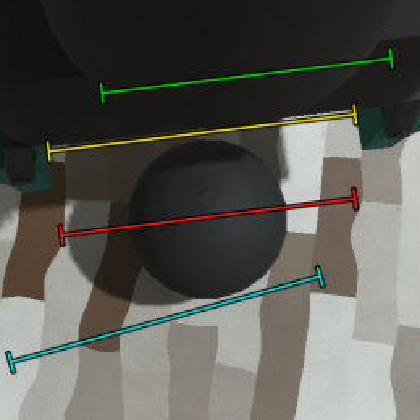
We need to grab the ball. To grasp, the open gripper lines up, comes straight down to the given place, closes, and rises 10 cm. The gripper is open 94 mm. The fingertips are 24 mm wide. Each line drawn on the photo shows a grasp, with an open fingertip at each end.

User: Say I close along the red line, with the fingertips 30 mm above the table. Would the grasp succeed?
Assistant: Yes.
